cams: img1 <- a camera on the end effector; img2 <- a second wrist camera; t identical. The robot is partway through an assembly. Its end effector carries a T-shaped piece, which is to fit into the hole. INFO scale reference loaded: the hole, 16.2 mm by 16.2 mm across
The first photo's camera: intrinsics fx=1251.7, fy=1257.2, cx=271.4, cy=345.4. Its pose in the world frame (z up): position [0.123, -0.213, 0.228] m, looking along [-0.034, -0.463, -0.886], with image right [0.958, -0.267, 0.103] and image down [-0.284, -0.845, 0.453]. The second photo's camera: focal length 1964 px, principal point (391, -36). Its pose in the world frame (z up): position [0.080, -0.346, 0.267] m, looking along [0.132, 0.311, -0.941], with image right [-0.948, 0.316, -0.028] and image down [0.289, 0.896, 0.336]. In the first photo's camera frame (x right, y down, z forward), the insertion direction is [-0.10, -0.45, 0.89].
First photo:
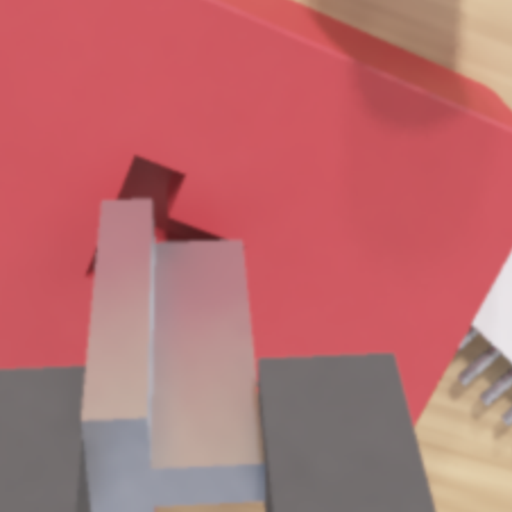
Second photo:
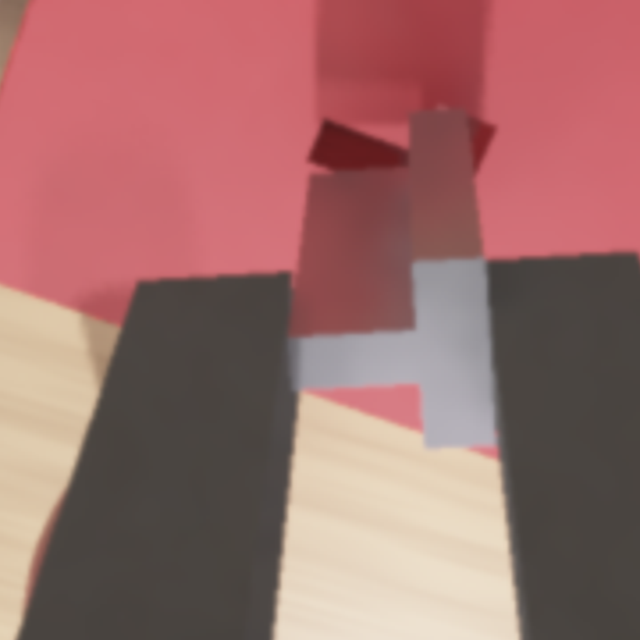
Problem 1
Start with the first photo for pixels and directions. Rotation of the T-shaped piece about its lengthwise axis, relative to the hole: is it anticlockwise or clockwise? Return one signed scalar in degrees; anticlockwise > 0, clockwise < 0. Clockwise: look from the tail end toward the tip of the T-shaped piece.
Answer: 25

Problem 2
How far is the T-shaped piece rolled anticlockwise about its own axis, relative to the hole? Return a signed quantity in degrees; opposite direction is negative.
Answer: 25

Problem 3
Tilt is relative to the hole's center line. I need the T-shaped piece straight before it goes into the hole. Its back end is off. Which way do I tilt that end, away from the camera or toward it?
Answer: Toward the camera.

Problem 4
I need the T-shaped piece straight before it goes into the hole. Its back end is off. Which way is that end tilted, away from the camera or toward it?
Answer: Away from the camera.
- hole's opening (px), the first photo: (174, 241)
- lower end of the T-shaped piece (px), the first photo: (175, 259)
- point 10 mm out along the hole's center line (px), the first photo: (177, 275)
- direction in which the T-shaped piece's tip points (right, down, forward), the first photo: [-0.07, -0.56, 0.83]
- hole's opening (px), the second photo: (391, 167)
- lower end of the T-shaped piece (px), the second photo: (390, 189)
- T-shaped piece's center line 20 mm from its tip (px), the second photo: (390, 265)
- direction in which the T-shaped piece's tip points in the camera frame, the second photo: [0.00, -0.22, 0.98]
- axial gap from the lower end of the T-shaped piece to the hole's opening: 5.1 mm
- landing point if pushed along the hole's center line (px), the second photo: (391, 166)
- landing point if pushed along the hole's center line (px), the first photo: (173, 242)
